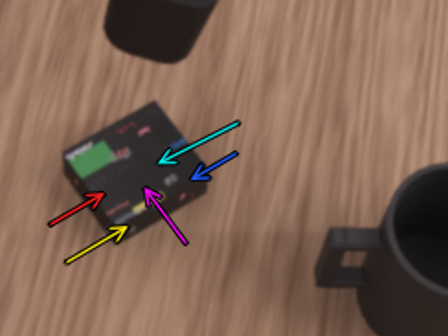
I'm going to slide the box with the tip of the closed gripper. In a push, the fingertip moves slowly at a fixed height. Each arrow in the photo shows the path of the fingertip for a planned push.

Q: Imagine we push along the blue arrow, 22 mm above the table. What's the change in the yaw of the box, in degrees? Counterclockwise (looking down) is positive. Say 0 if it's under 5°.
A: -15
